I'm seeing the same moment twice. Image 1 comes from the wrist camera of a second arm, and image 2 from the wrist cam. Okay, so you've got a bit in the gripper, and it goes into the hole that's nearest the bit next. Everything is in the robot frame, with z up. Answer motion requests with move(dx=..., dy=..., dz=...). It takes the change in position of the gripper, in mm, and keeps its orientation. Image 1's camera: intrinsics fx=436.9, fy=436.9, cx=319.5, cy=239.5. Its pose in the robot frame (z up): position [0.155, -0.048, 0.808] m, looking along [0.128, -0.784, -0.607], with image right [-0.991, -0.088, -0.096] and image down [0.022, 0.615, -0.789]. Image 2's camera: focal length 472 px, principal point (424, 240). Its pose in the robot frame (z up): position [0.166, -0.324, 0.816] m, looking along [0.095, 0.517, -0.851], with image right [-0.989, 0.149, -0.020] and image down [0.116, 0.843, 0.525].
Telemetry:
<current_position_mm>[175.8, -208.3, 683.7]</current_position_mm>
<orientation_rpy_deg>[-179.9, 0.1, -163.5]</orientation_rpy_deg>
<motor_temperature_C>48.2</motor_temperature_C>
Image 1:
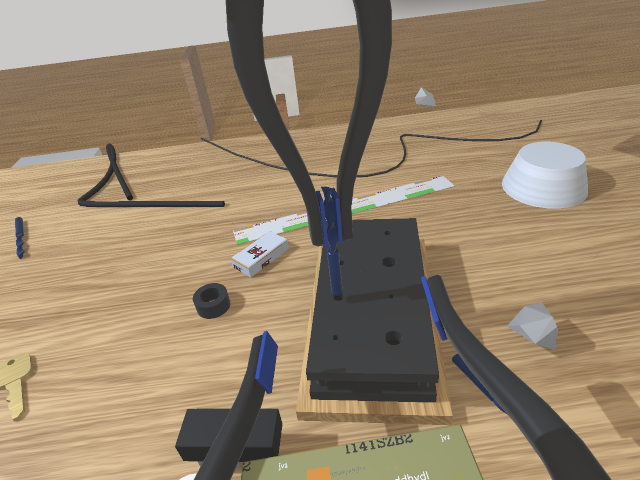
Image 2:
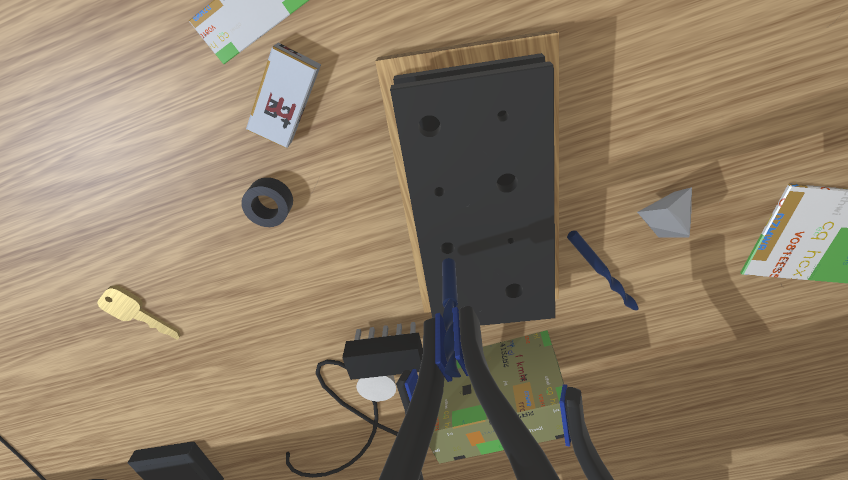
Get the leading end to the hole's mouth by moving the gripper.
move(dx=-0.1, dy=-3.4, dz=-6.6)
